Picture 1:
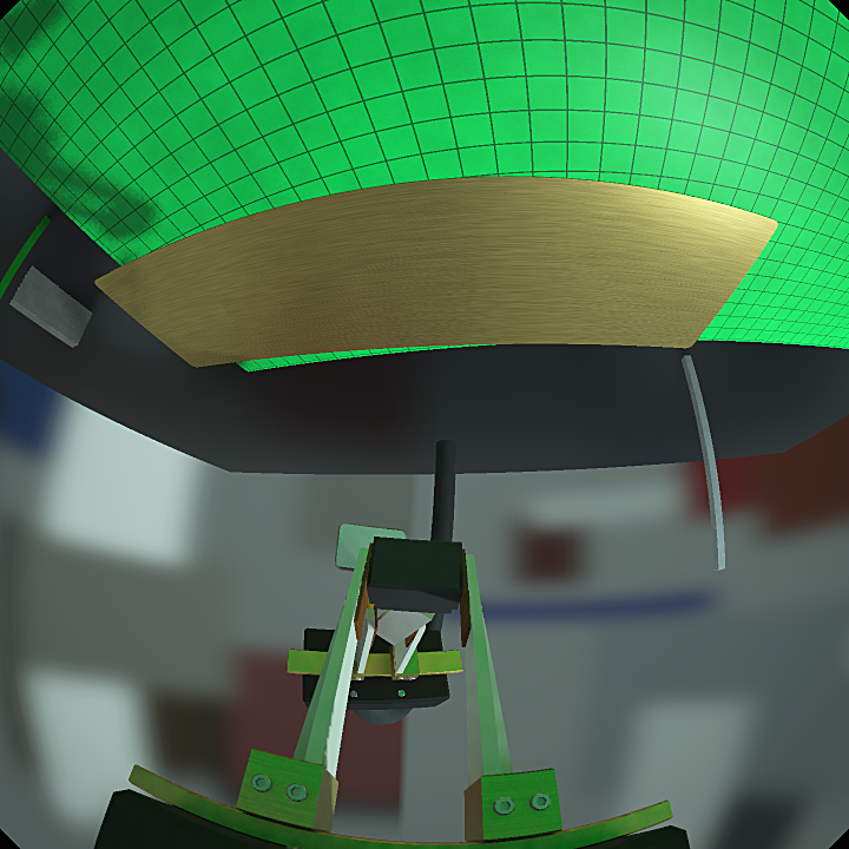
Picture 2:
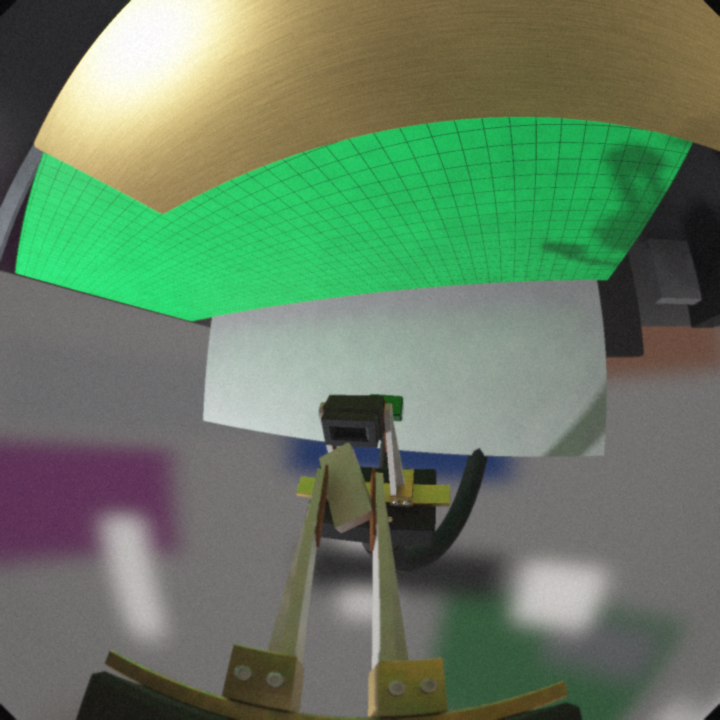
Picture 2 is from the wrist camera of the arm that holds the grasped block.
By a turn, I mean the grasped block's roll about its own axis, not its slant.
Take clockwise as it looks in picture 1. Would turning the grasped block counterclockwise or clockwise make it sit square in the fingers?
Counterclockwise
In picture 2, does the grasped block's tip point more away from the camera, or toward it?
Away
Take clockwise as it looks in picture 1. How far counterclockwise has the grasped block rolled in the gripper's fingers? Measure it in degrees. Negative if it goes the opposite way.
-31
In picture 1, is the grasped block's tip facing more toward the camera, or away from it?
Toward
